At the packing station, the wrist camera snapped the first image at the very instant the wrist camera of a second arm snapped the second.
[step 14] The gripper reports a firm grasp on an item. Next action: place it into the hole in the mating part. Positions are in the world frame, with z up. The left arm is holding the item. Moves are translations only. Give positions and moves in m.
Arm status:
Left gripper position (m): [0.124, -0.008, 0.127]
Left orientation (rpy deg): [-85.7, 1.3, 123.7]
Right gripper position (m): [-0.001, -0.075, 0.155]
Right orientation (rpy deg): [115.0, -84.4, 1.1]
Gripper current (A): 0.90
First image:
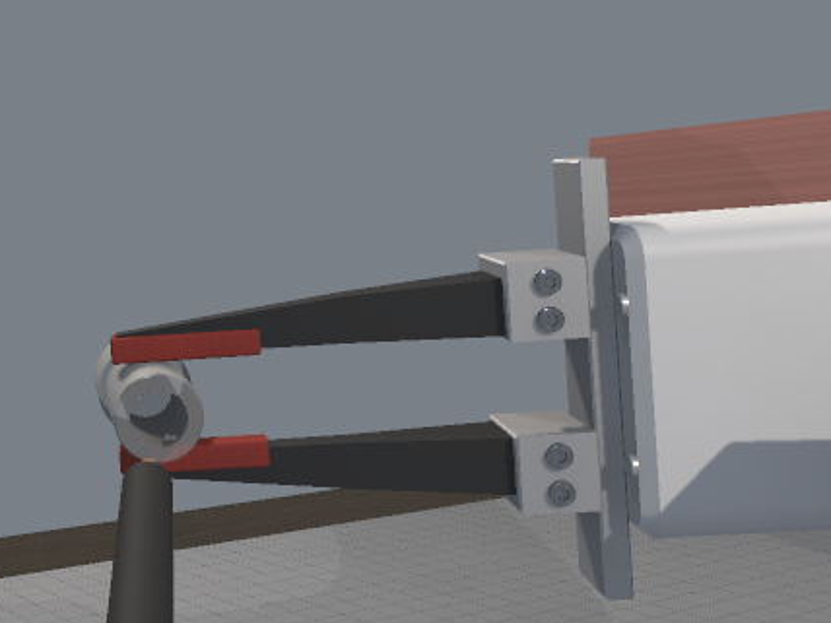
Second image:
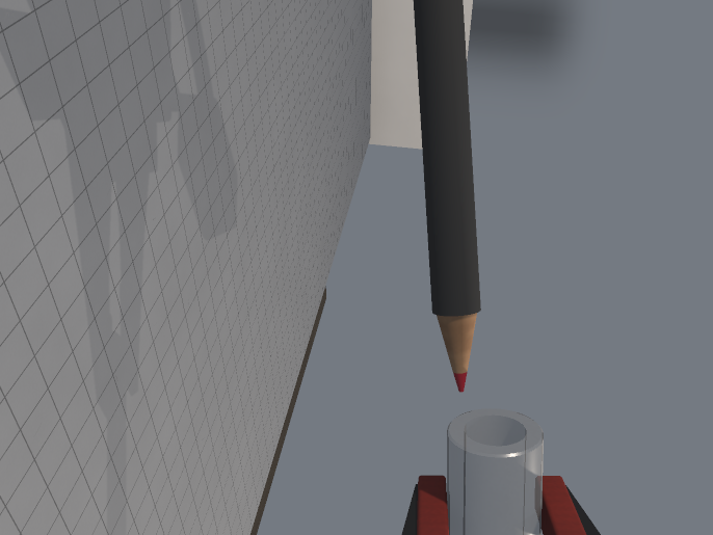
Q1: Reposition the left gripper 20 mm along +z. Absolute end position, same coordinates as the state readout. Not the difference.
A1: [0.124, -0.008, 0.147]
